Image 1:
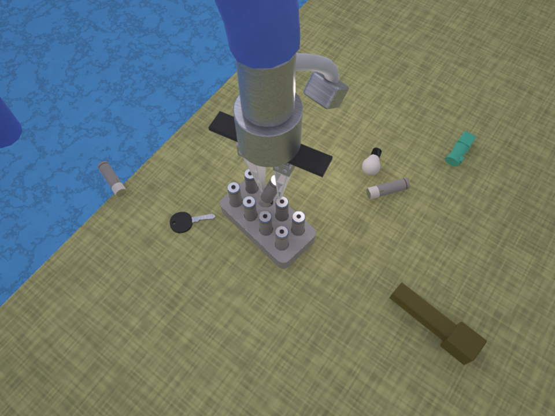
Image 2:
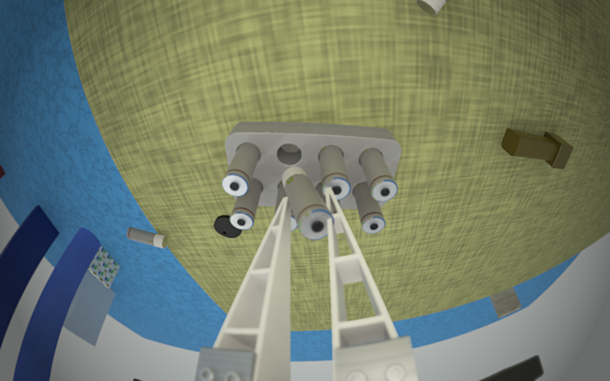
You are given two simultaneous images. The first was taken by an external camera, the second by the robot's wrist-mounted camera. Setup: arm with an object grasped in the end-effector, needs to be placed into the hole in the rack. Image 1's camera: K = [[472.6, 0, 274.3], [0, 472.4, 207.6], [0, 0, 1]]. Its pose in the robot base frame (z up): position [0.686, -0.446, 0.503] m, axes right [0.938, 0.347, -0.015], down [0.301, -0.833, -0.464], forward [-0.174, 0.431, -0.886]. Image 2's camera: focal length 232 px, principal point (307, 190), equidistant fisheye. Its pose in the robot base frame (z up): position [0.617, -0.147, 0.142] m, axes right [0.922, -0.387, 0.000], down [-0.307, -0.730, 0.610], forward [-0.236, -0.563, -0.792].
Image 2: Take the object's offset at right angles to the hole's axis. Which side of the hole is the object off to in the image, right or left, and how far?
Right, 4.4 mm
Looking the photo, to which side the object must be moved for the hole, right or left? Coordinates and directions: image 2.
Left
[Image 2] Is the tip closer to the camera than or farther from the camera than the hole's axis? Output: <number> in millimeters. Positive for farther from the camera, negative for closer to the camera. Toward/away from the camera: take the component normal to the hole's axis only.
+7.1
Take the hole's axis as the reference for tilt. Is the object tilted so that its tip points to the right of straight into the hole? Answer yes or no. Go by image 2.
no
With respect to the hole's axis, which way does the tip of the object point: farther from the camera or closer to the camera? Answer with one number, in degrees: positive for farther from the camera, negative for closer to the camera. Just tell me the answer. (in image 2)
+14
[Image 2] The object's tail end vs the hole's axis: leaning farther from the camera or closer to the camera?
closer
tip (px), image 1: (264, 202)
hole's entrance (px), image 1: (266, 201)
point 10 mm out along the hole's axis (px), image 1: (266, 197)
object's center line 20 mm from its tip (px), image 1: (269, 193)
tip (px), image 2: (294, 178)
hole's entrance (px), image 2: (289, 155)
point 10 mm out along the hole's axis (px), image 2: (288, 163)
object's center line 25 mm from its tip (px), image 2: (303, 197)
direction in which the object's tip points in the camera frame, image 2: [-0.23, -0.41, 0.88]
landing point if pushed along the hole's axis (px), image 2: (295, 165)
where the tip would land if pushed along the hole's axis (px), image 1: (264, 207)
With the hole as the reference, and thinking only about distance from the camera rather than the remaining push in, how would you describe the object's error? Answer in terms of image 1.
Closer to the camera than the target
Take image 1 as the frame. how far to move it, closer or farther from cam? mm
farther, 7.7 mm
